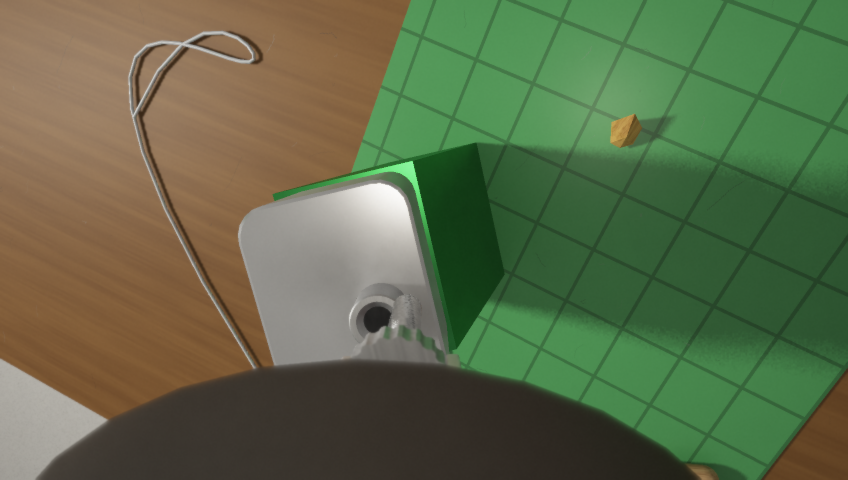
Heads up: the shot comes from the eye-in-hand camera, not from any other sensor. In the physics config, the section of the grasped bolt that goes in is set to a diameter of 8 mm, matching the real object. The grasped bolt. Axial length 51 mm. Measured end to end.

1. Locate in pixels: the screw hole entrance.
[377, 322]
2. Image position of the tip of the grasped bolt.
[407, 308]
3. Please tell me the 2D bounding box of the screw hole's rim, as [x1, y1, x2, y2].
[362, 308, 392, 337]
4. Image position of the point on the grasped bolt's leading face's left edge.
[393, 305]
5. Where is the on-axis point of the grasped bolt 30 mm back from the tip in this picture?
[401, 346]
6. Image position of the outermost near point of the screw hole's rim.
[380, 308]
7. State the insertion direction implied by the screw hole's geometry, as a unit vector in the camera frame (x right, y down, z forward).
[0.01, -0.17, 0.99]
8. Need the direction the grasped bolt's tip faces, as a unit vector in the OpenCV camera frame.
[0.01, -0.16, 0.99]
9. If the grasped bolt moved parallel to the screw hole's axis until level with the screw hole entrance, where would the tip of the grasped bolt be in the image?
[407, 304]
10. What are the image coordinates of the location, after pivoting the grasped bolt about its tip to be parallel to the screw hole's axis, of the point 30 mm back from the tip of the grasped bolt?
[401, 347]
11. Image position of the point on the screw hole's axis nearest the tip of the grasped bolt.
[376, 327]
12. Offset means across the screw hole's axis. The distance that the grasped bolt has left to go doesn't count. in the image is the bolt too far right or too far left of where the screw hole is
too far right
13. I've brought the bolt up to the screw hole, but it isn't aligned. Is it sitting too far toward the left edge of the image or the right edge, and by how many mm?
The right edge, 7.0 mm
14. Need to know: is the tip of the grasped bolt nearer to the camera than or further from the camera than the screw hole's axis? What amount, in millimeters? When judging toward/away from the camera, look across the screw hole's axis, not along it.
Nearer, 7.1 mm
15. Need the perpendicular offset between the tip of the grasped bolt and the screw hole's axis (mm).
9.9 mm
